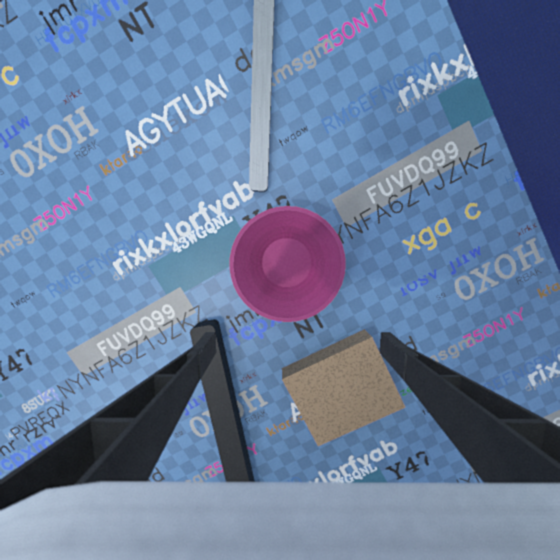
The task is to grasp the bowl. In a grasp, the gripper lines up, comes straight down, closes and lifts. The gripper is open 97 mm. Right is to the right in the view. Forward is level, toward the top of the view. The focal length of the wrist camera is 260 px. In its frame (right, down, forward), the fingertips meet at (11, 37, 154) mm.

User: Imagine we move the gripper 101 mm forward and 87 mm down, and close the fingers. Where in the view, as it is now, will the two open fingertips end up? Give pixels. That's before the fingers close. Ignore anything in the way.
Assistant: (236, 192) and (348, 192)

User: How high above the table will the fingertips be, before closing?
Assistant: 15 mm

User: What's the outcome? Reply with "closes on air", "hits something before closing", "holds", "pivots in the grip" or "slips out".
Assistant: closes on air

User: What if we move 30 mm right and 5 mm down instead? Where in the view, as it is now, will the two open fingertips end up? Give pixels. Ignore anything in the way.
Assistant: (267, 339) and (426, 339)

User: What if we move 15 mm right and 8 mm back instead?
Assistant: (241, 355) and (403, 355)
